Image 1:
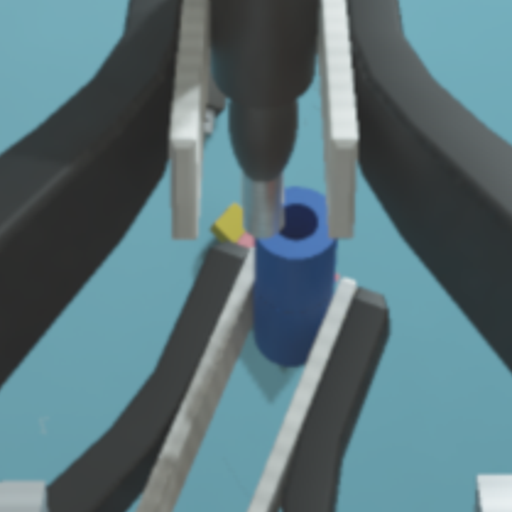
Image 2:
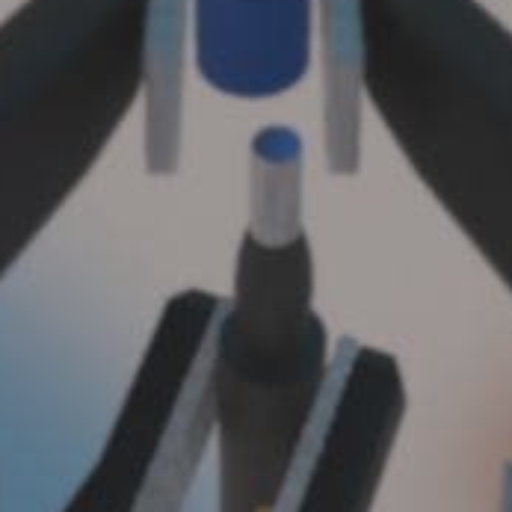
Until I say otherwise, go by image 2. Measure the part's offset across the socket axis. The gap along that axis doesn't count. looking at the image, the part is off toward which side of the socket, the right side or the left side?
the right side

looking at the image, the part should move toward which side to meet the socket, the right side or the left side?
the left side

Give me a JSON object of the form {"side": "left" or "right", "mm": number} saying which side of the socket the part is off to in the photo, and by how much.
{"side": "right", "mm": 2.1}

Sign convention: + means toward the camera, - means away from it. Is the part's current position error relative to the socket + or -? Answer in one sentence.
The error is +.
